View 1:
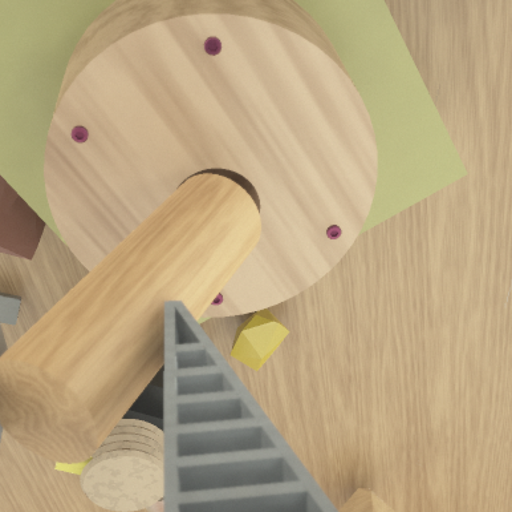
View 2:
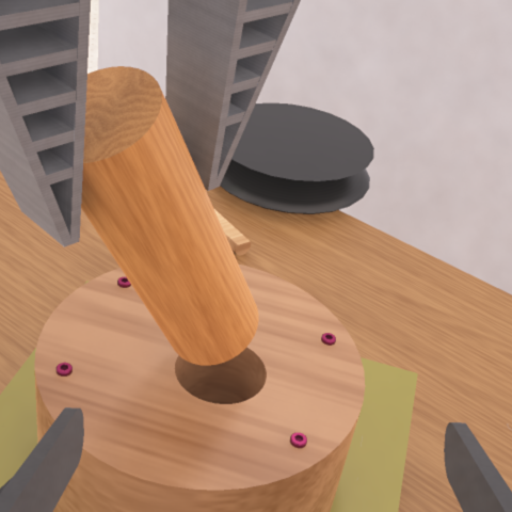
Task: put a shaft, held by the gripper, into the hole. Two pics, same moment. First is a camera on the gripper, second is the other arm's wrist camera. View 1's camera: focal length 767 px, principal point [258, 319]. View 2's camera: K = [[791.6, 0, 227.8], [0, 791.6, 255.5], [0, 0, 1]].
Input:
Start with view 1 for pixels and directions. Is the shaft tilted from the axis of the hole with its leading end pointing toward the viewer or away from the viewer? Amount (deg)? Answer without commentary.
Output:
3 deg away
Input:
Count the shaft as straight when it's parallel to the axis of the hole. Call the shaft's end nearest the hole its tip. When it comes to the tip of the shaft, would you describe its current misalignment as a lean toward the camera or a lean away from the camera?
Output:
Away
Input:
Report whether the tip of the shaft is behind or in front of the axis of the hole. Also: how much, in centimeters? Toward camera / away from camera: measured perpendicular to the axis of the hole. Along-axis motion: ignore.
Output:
0.51 cm in front
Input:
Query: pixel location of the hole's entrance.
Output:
[215, 209]
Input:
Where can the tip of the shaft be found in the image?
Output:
[217, 217]
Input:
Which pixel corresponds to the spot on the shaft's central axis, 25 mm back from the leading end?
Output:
[174, 265]
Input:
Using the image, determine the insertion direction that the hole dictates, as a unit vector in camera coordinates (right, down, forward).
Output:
[-0.10, -0.61, 0.79]
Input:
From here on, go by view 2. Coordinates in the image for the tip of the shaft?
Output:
[213, 323]
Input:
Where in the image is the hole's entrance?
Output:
[220, 370]
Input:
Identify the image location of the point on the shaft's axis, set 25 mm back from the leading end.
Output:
[185, 272]
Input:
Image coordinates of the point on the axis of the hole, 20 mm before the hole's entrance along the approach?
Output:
[228, 315]
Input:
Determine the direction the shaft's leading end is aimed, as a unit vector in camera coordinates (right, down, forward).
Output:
[0.25, 0.56, 0.79]
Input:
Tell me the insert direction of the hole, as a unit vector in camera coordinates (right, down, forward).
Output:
[-0.11, 0.81, 0.58]
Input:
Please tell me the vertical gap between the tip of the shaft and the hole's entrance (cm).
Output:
1.36
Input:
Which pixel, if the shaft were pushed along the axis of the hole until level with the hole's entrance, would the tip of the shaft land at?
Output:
[208, 360]
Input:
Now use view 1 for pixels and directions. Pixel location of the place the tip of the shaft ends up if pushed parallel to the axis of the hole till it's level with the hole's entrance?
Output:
[214, 193]
